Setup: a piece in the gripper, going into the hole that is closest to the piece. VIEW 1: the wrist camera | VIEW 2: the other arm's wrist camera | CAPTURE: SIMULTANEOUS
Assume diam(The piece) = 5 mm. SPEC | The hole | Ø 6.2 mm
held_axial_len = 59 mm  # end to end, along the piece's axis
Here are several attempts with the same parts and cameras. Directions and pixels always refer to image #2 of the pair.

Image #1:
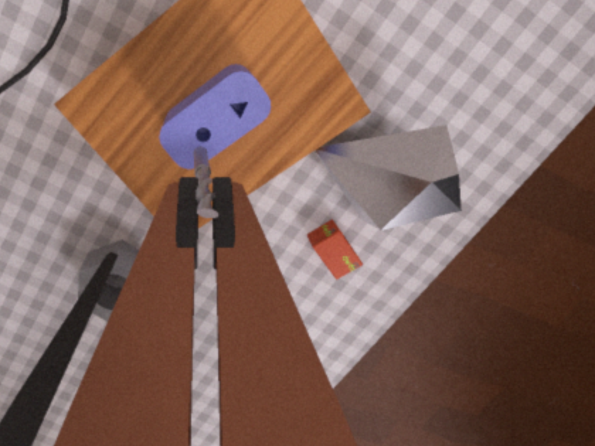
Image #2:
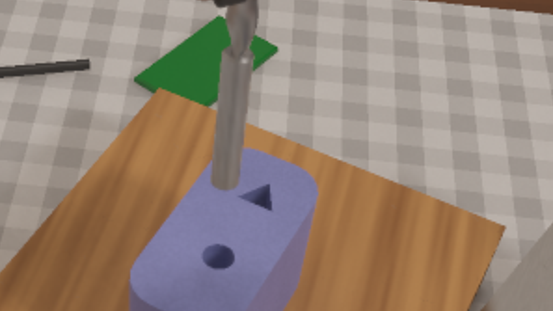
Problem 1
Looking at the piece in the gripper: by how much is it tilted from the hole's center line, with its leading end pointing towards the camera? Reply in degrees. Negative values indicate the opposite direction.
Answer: 5
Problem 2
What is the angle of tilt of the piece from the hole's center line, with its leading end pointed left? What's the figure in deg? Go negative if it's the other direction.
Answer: -1
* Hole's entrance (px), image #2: [218, 256]
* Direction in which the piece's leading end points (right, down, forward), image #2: [-0.05, 0.68, 0.73]
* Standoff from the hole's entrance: 21 mm

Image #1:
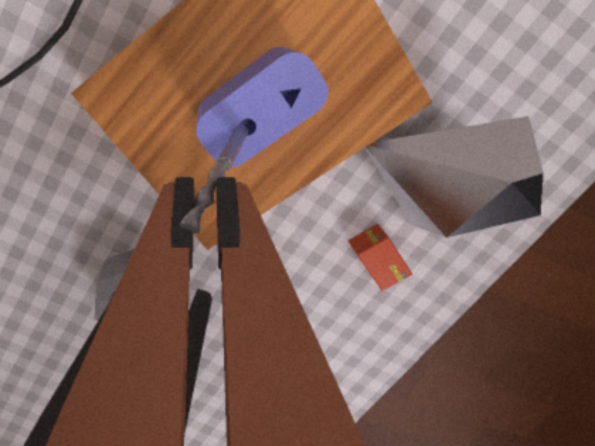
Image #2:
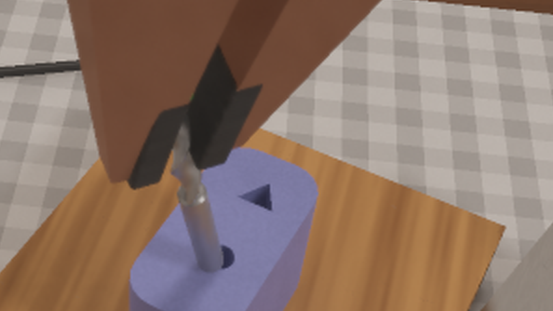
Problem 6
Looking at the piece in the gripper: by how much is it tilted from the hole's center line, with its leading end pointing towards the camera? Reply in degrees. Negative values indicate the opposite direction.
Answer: -15
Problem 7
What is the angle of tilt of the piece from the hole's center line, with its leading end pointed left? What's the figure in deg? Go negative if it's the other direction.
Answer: -10
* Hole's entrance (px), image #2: [218, 256]
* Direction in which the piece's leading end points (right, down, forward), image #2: [0.14, 0.40, 0.91]
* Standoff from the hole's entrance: 1 mm

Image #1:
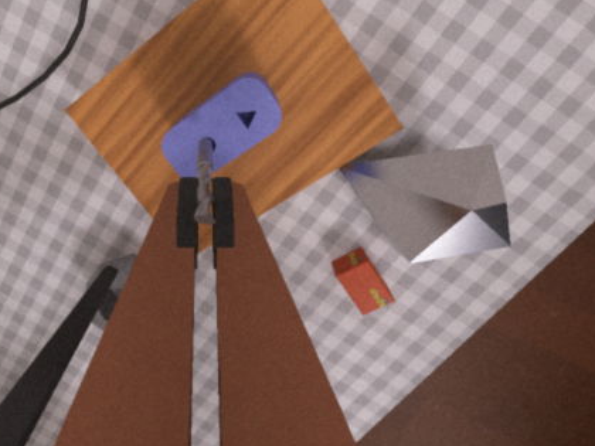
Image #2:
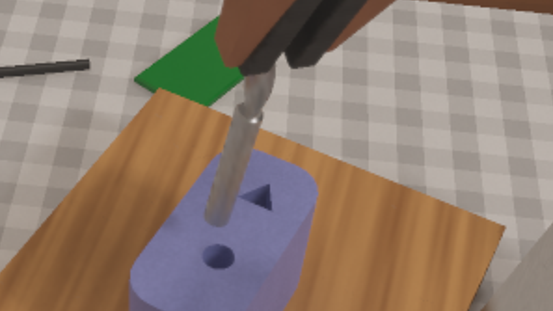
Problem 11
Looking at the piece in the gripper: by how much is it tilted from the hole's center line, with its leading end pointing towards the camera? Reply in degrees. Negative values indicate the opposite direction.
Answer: 2
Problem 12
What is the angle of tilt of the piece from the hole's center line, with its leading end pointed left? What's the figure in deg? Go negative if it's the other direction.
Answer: 8
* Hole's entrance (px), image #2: [218, 256]
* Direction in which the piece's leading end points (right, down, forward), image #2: [-0.19, 0.61, 0.77]
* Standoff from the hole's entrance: 8 mm

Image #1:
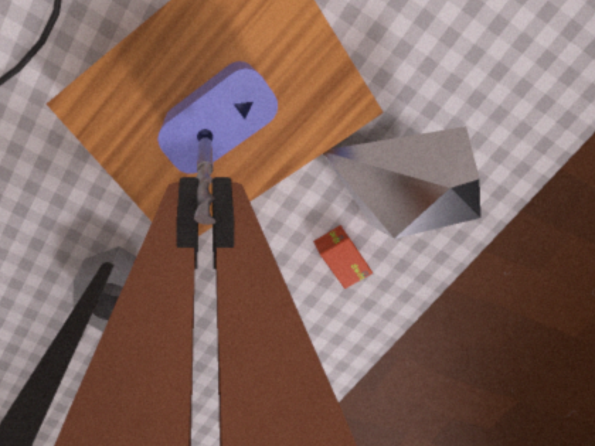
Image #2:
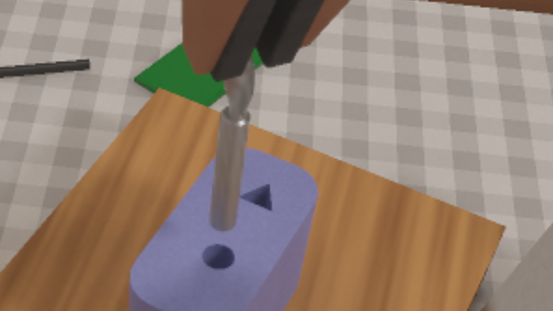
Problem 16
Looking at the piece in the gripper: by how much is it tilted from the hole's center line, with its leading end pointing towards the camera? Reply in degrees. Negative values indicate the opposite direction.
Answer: 0
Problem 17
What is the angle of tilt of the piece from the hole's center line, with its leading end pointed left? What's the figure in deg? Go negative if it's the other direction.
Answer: 0
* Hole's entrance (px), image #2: [218, 256]
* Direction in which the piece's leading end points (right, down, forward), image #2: [-0.05, 0.61, 0.79]
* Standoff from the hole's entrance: 9 mm
